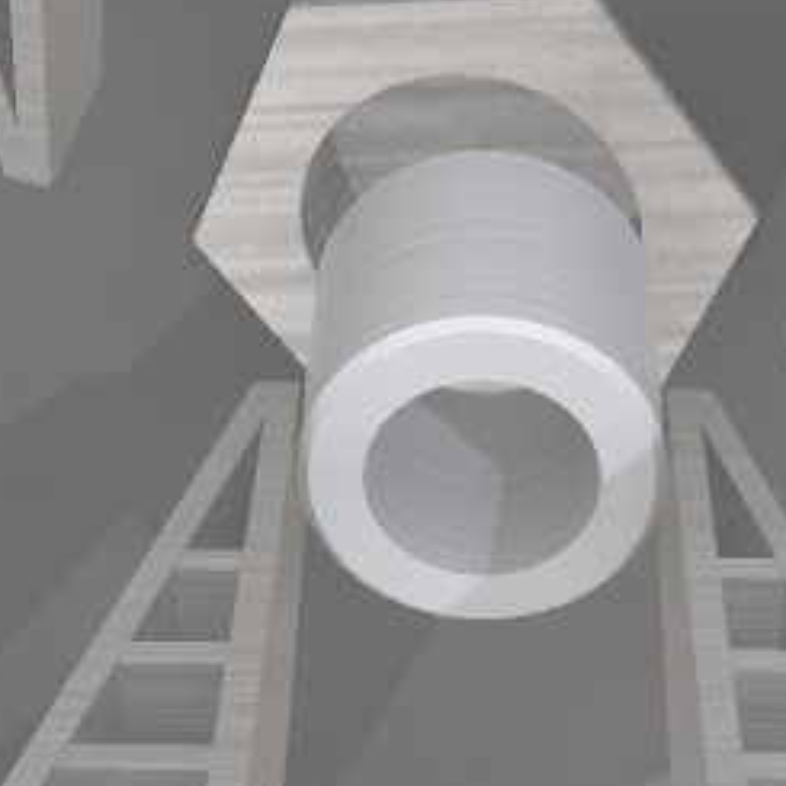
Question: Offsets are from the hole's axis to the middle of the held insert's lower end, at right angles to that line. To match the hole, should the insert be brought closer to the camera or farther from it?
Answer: Closer
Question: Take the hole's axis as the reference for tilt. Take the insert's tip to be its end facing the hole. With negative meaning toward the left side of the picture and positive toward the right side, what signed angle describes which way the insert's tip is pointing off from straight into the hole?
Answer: -6.7°
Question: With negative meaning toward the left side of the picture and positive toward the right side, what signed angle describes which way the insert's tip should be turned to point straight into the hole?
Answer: +6.7°
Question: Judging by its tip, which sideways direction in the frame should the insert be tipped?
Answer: Right
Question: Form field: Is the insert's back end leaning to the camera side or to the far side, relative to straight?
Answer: The back end leans 2.7° to the camera side.
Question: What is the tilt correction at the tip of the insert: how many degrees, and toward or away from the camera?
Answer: 2.7° toward the camera
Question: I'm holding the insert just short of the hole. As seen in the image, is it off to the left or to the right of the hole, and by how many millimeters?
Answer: To the right, 2 mm
